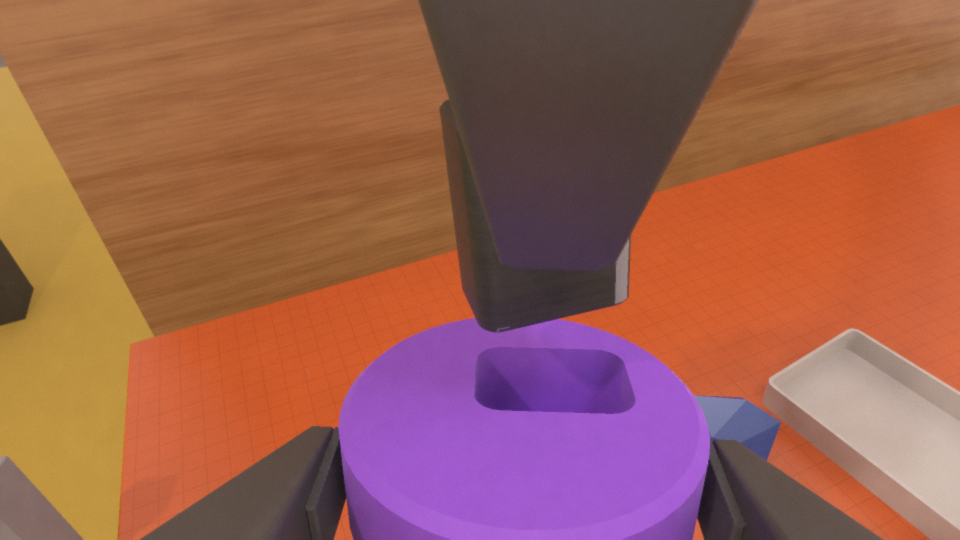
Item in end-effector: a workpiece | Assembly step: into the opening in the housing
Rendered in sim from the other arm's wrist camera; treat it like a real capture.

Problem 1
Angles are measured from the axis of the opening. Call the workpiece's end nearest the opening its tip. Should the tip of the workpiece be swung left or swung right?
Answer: It should be swung left.

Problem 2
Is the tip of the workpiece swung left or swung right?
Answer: It's swung right.

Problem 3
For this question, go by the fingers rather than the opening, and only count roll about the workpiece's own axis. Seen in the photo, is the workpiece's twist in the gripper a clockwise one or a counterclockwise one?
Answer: It's a counterclockwise twist.

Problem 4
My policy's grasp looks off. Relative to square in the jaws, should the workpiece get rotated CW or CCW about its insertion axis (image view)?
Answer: CW

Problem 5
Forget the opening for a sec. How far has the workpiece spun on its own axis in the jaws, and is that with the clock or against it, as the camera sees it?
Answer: 17 degrees against the clock

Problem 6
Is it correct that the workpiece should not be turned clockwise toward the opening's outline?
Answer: No

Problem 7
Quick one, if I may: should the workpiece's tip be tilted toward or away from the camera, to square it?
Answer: Toward

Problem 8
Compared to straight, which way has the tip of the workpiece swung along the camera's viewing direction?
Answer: Away from the camera

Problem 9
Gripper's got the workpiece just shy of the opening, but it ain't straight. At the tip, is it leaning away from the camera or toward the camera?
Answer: Away

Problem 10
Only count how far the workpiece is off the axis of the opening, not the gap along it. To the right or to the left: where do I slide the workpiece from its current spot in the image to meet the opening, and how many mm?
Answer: To the right, 2.4 mm

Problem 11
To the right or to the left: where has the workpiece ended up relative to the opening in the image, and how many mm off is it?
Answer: To the left, 2.4 mm

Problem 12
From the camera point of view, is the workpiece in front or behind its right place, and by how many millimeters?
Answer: In front, 4.3 mm

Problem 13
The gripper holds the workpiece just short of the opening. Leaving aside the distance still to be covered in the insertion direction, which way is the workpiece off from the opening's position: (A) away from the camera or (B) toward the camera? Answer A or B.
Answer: B

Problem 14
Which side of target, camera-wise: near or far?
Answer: Near.
